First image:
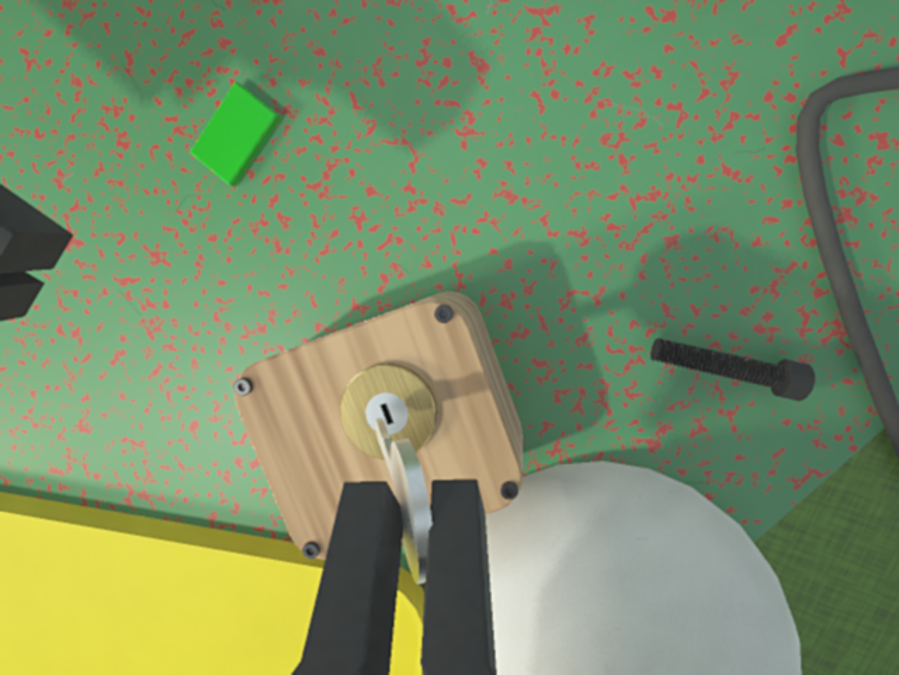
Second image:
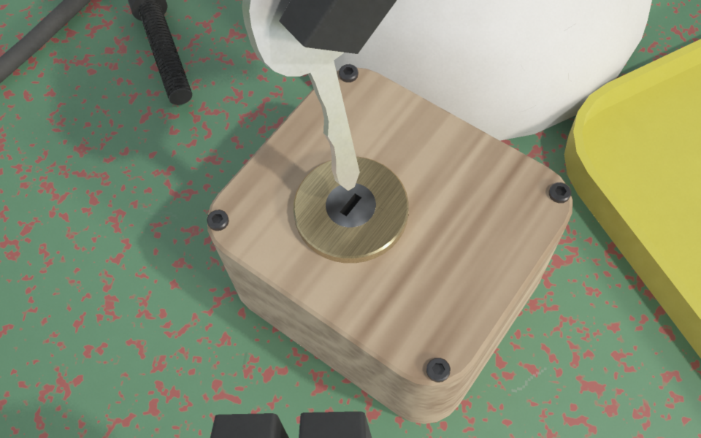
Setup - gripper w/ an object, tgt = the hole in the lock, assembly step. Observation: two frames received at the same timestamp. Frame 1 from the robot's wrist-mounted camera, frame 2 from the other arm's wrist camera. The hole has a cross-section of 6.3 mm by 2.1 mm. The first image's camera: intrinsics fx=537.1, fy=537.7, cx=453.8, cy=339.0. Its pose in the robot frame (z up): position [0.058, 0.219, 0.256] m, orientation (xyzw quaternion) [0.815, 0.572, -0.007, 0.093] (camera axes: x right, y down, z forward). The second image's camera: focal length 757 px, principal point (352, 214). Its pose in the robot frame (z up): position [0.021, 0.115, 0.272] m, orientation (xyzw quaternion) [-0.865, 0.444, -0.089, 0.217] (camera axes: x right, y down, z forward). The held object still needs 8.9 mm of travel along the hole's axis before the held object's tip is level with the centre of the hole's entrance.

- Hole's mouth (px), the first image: (386, 413)
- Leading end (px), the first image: (378, 423)
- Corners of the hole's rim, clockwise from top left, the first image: (379, 404), (386, 402), (394, 422), (387, 425)
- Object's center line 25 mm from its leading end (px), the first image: (394, 463)
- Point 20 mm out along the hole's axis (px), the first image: (367, 436)
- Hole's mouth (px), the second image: (350, 204)
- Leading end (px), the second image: (349, 186)
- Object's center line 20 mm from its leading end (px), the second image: (331, 115)
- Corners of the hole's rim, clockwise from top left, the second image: (354, 193), (361, 197), (346, 216), (339, 212)
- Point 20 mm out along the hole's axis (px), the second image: (346, 161)
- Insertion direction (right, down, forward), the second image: [0.04, 0.45, 0.89]
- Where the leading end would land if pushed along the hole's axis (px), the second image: (350, 205)
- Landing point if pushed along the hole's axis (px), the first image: (386, 413)
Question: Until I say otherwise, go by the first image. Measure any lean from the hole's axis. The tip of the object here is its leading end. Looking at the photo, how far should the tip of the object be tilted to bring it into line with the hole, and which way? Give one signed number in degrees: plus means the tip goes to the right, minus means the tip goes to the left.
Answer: 22.4°
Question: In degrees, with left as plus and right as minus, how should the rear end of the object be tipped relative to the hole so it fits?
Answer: +22.4°
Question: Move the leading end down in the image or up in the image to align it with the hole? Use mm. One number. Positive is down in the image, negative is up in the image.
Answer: 0.1
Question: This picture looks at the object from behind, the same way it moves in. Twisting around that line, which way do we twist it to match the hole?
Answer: Counterclockwise.
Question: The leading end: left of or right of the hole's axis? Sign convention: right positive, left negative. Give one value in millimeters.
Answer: -0.1
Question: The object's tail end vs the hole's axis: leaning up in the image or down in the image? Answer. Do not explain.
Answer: Down
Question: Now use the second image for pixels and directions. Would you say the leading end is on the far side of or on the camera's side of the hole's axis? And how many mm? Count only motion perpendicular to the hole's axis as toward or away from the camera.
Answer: 0.1 mm to the camera's side
